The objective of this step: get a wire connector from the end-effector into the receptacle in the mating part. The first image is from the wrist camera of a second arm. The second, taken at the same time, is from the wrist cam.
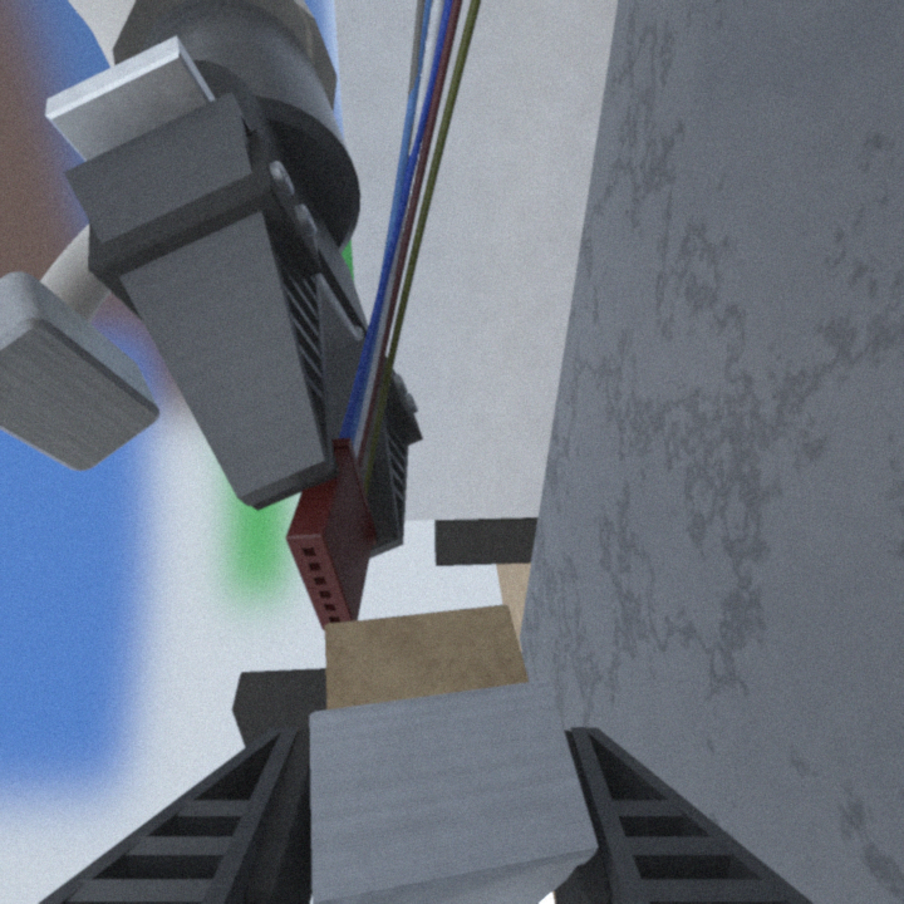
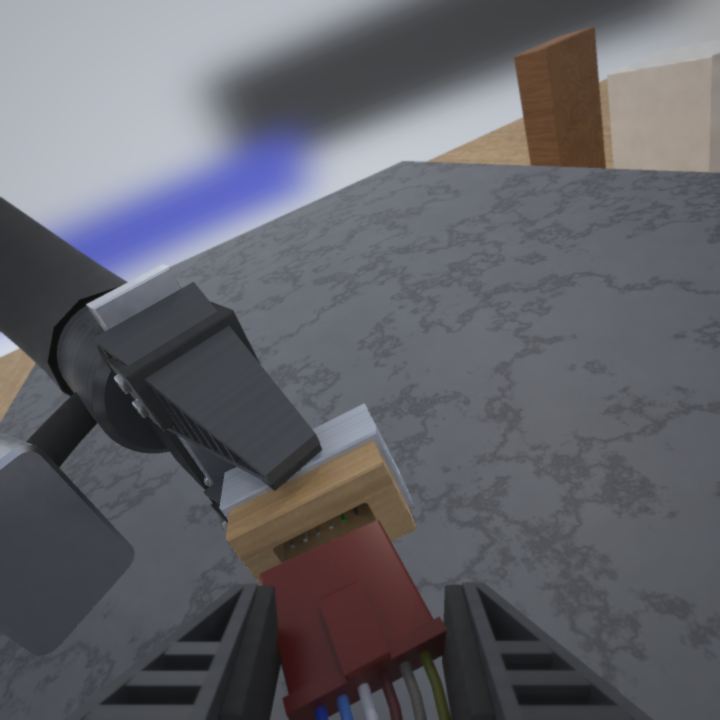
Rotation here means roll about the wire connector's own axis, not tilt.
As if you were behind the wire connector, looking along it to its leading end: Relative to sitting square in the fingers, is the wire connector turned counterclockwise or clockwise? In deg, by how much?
8.8° counterclockwise
